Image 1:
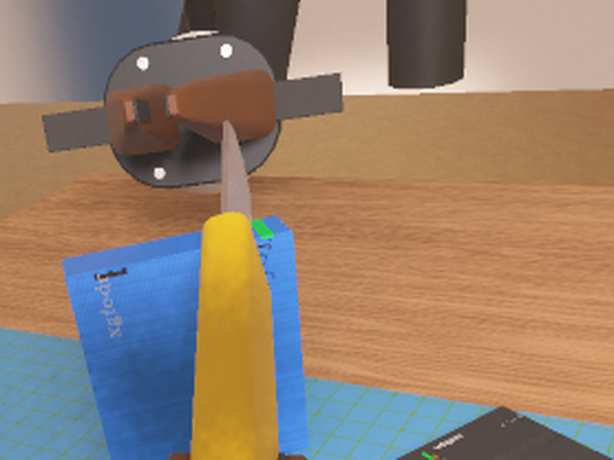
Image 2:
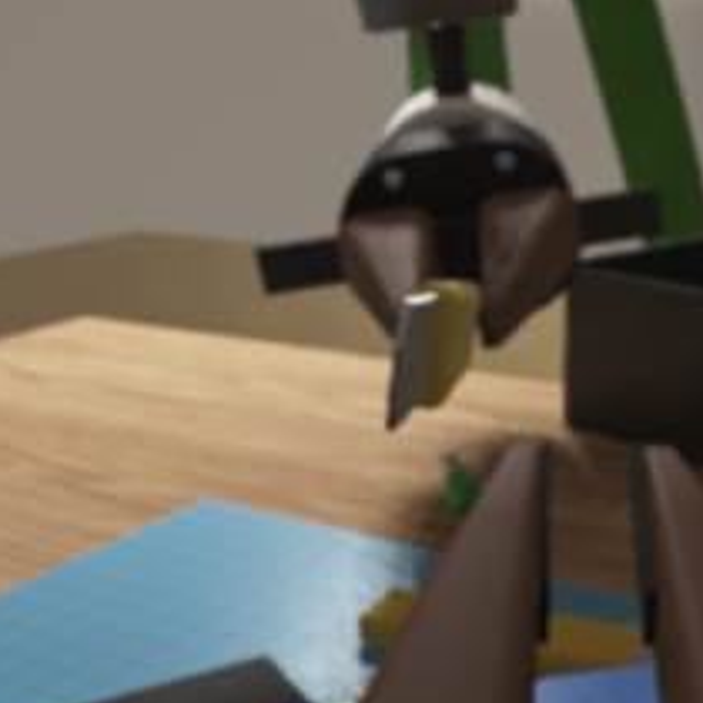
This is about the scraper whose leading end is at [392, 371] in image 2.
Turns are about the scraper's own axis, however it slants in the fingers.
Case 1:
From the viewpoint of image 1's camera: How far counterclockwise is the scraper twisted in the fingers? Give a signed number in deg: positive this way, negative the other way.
+19
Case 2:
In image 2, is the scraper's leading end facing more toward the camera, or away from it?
Toward
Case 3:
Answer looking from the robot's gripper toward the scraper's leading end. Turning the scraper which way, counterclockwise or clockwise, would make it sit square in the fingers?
Clockwise
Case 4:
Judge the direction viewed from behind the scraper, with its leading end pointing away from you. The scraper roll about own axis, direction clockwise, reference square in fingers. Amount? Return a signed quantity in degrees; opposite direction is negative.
-19
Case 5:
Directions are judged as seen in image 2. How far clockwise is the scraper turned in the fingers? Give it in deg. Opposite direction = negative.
+19
